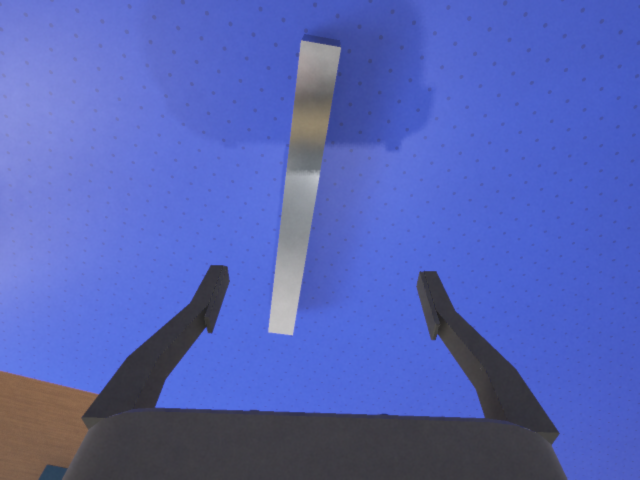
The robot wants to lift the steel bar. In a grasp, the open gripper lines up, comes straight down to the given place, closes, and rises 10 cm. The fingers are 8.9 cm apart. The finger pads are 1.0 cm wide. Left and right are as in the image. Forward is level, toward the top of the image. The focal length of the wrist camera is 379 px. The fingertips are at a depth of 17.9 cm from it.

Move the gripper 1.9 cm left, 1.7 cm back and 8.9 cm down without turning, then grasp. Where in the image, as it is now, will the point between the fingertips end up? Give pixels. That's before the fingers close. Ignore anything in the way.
[297, 211]

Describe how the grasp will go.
It's held firmly, and lifts cleanly.

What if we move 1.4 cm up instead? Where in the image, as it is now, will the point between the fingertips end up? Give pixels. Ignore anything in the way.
[322, 296]

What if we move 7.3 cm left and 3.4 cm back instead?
[183, 322]

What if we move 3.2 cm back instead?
[322, 322]

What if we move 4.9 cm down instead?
[324, 221]
